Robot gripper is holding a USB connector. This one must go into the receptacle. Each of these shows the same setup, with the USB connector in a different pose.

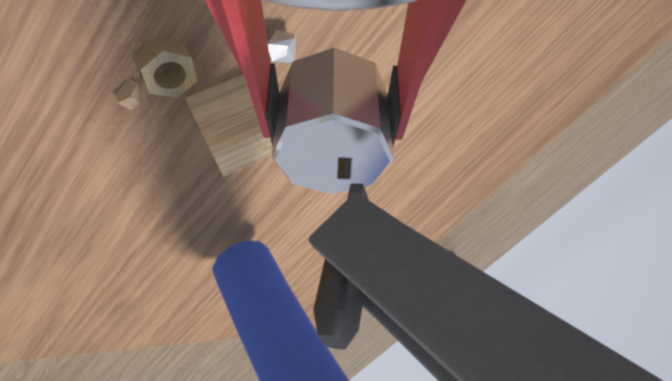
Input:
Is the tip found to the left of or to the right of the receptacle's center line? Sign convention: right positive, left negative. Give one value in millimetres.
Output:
5.5
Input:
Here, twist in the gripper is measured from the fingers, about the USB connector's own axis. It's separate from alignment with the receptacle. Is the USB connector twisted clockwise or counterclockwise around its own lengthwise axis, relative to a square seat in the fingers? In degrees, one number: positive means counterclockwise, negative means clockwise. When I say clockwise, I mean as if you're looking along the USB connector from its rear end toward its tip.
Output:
0
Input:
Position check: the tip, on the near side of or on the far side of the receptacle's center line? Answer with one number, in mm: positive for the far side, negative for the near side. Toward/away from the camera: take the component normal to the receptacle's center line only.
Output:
-4.2
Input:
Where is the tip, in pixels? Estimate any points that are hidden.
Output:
(360, 194)

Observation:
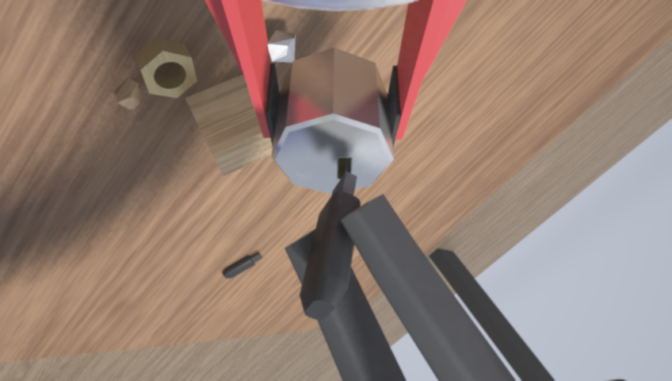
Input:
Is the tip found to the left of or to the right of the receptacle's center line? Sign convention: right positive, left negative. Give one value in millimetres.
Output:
0.0
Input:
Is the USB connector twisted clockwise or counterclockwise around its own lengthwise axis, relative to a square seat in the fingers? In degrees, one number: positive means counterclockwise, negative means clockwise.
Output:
23
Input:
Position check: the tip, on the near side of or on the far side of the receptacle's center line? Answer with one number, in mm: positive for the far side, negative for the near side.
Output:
0.0
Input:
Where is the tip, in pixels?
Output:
(344, 183)

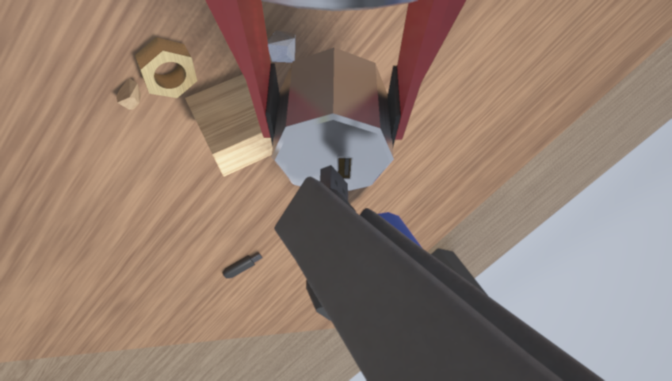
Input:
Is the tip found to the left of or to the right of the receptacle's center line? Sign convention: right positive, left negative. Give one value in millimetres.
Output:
-3.5
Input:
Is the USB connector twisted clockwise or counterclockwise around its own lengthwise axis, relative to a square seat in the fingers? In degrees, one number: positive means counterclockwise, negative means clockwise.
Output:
-14
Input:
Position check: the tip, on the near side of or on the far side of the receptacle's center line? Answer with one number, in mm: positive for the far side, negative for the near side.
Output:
-3.6
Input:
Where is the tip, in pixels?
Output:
(334, 176)
